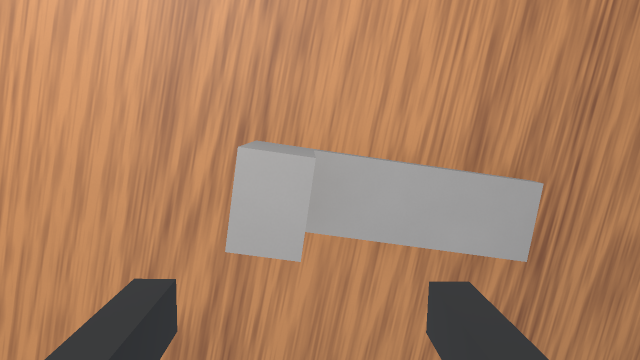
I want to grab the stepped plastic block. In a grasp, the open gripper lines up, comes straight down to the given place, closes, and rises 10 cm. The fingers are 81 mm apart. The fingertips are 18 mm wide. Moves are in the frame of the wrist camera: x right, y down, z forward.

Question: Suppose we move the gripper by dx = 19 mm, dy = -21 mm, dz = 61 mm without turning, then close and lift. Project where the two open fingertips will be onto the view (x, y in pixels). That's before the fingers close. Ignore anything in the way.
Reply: [262, 221] and [435, 224]

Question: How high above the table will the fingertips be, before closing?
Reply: 19 mm

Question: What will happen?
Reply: A finger hits the stepped plastic block on the way in.
